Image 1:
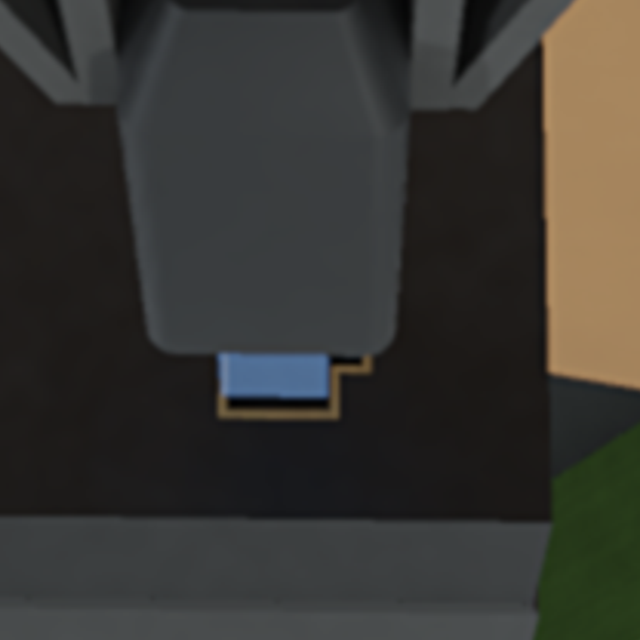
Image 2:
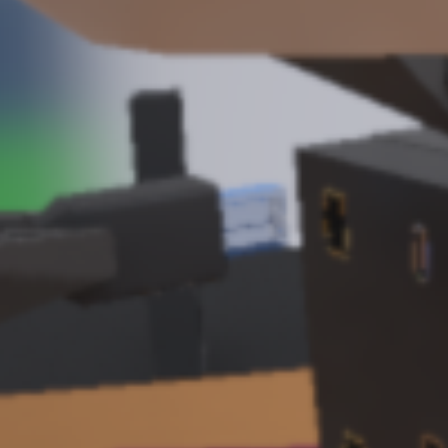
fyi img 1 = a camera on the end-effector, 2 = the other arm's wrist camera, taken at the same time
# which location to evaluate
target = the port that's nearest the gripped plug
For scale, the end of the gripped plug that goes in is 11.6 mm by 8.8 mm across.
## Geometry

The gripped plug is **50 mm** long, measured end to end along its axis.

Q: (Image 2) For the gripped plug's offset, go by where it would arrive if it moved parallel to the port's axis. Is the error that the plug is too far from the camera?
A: No
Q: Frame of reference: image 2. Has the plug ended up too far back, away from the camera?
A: No
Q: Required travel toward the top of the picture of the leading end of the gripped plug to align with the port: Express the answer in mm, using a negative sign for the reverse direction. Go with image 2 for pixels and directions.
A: -3.9
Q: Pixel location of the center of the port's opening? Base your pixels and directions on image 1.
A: (280, 328)
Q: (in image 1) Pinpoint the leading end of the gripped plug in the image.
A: (276, 311)
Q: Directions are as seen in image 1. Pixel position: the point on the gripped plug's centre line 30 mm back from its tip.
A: (270, 95)
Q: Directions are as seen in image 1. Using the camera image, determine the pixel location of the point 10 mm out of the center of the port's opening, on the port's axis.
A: (278, 269)
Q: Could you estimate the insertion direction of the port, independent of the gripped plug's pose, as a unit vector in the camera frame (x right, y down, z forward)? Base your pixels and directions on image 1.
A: [0.00, 0.36, 0.93]
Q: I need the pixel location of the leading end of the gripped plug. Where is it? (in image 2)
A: (280, 213)
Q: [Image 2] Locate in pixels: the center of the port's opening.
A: (336, 223)
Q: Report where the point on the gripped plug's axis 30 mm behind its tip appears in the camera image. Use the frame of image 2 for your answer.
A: (138, 238)
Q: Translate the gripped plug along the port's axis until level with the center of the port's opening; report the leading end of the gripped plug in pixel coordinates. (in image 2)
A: (335, 204)
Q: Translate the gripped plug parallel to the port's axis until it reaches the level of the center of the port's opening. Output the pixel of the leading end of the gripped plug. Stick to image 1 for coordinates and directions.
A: (279, 383)
